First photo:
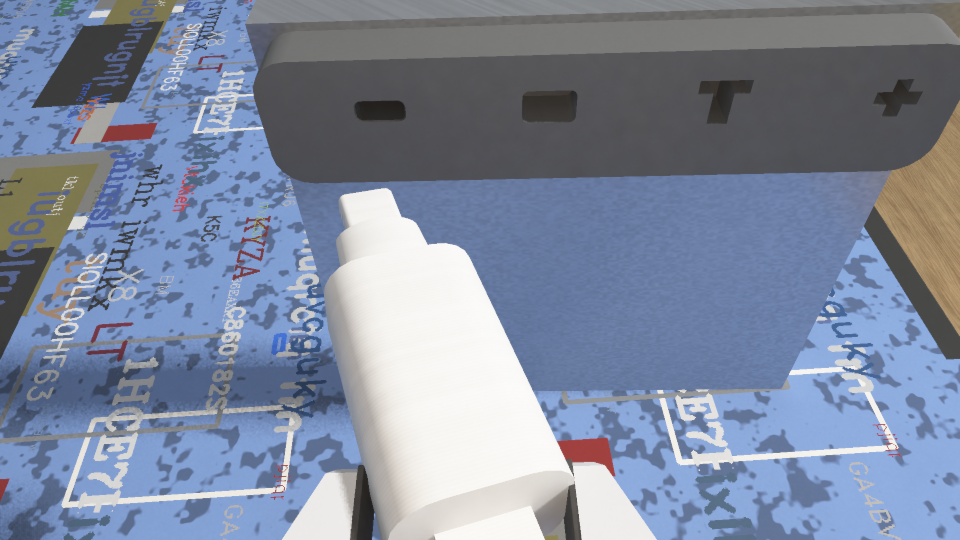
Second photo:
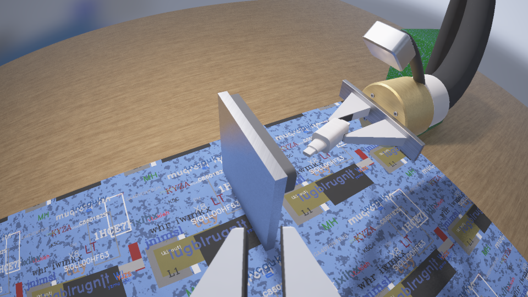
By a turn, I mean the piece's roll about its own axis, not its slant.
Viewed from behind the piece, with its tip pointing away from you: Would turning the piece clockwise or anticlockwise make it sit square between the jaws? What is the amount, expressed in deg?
anticlockwise, 6°

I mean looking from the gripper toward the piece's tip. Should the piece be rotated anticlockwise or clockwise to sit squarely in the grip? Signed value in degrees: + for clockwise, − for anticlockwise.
-6

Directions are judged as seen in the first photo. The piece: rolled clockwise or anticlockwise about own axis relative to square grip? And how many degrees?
clockwise, 6°

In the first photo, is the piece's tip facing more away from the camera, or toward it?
away
